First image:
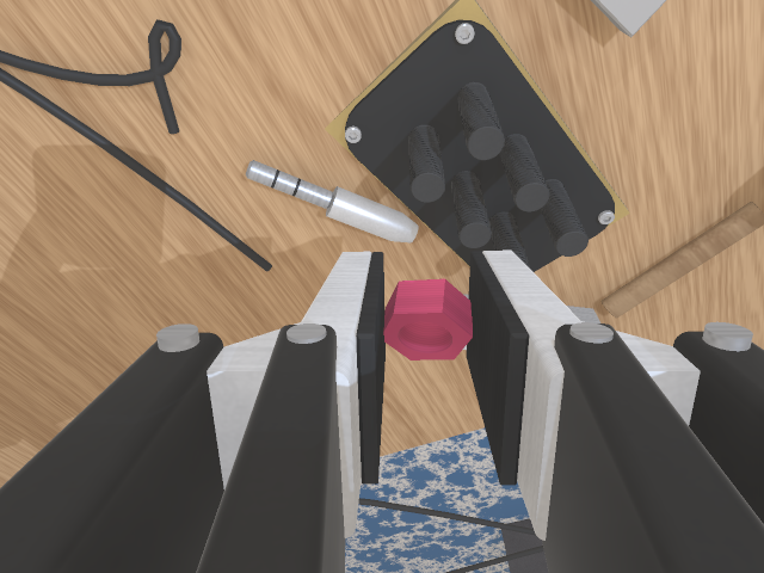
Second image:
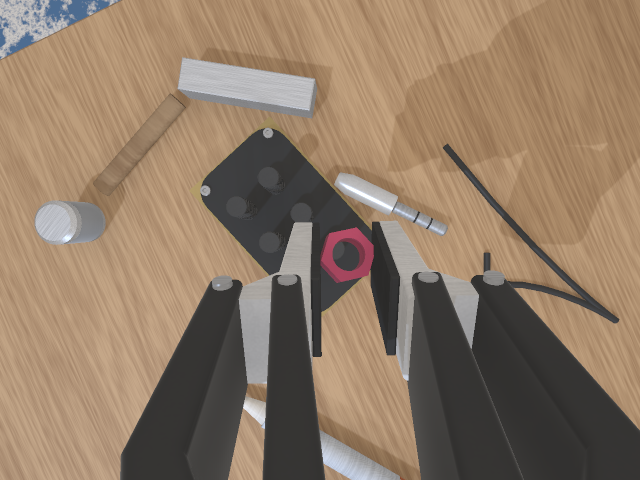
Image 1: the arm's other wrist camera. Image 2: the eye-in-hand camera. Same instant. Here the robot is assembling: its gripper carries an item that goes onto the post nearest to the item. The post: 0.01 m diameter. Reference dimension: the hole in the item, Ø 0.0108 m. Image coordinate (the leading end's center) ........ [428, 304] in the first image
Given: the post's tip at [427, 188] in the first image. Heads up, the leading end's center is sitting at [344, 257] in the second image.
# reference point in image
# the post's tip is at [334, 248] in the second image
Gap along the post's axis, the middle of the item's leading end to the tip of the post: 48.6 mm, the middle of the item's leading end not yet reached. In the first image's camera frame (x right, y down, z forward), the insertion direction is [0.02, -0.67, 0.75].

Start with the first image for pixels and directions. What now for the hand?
Swing the item's tail end 8° to the right and 8° toward the viewer, pivoting on its leading end. Shift the item 1.8 mm to the right and 1.9 mm away from the viewer. Then slide it straight on.
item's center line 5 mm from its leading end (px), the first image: [426, 323]
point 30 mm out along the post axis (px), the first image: [433, 255]
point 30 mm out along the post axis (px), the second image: [336, 250]
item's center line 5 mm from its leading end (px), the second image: [346, 255]
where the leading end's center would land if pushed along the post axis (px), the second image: [338, 252]
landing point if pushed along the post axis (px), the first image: [421, 183]
